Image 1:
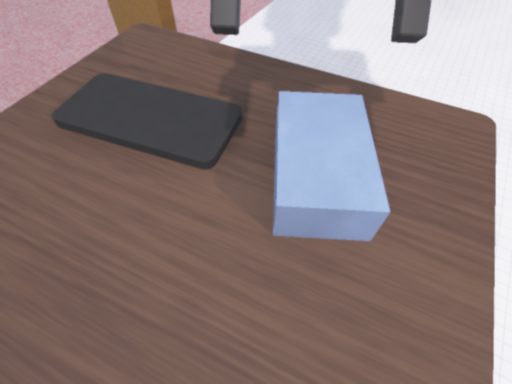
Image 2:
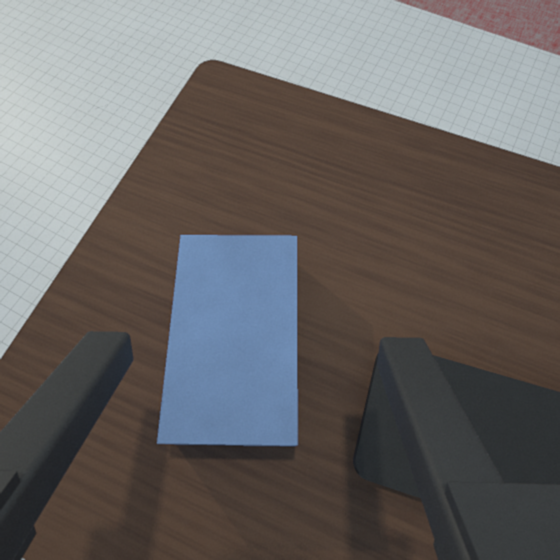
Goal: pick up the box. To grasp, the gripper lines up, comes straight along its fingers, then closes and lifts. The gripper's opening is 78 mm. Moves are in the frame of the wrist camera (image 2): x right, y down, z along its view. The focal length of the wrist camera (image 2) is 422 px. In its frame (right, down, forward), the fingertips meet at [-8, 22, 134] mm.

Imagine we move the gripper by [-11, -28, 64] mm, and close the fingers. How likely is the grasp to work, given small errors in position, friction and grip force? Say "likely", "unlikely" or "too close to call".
too close to call

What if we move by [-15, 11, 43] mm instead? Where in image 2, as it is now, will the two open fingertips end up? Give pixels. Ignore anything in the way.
[132, 356] and [317, 360]

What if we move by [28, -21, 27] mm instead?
[229, 280] and [434, 284]

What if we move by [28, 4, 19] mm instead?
[227, 348] and [443, 352]

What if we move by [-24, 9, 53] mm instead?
[120, 347] and [296, 350]
